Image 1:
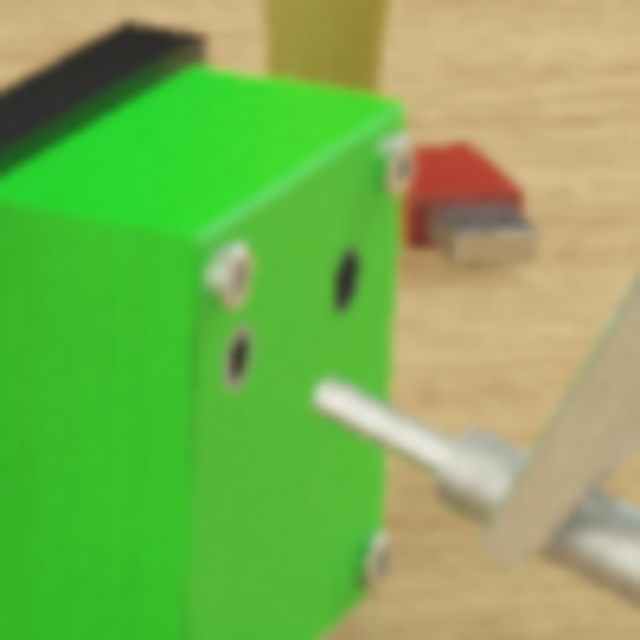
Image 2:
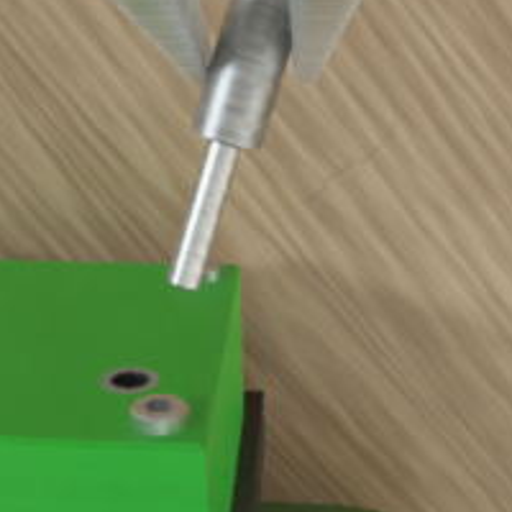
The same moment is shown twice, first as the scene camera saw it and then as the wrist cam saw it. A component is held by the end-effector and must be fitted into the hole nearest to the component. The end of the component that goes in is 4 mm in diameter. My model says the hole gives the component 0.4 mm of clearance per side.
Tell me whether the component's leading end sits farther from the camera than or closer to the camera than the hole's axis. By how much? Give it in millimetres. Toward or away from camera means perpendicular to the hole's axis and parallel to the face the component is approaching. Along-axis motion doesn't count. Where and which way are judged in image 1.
Closer, 6.6 mm

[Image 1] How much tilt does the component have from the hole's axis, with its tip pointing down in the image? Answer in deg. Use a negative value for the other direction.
-14

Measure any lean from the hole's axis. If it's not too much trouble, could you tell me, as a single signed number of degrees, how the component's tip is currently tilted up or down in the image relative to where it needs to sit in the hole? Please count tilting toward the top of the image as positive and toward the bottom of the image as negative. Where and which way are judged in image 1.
+14°

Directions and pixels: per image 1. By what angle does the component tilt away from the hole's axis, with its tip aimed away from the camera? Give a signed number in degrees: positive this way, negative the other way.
13
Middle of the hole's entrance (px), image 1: (238, 357)
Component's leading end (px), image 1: (324, 395)
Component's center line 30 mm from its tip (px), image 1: (558, 518)
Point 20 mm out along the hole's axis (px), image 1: (421, 393)
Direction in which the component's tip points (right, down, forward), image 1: [-0.74, -0.39, 0.55]
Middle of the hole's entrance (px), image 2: (130, 380)
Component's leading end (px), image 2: (182, 287)
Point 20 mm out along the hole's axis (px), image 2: (121, 222)
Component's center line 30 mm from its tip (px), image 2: (256, 35)
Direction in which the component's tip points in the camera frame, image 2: [-0.29, 0.96, 0.04]
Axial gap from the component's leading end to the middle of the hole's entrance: 12.4 mm
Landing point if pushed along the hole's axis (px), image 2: (186, 383)
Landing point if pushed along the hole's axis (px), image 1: (209, 373)
